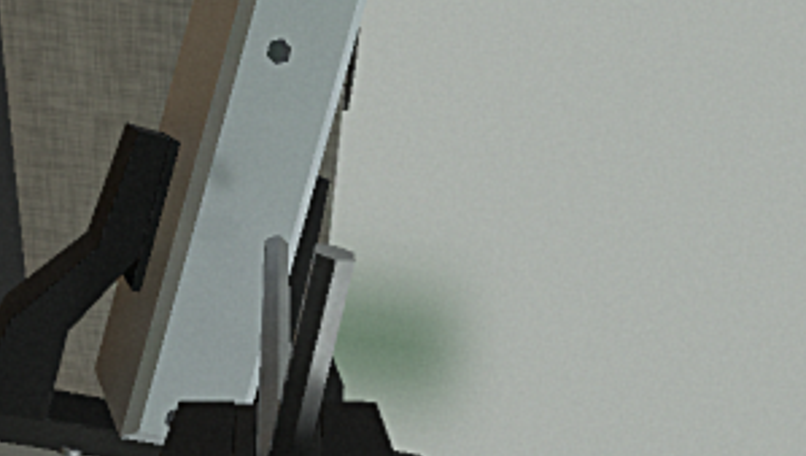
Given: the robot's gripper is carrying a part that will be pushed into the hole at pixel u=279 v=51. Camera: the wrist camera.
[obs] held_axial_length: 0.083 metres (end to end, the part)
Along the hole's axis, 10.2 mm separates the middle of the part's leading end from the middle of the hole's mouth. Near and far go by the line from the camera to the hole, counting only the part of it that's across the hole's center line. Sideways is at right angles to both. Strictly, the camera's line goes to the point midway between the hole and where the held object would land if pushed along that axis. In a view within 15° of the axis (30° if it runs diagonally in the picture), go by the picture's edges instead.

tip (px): (276, 245)
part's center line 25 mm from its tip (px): (275, 301)
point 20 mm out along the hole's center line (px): (314, 56)
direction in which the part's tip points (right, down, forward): [0.01, -0.28, 0.96]
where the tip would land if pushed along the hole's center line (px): (260, 234)

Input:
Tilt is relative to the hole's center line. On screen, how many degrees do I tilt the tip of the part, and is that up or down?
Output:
13°, down

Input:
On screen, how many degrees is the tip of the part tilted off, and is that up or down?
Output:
13°, up

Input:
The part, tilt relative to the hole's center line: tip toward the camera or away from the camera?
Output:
away

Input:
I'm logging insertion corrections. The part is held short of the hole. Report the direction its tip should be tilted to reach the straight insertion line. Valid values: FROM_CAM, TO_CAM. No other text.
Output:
TO_CAM
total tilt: 17 degrees
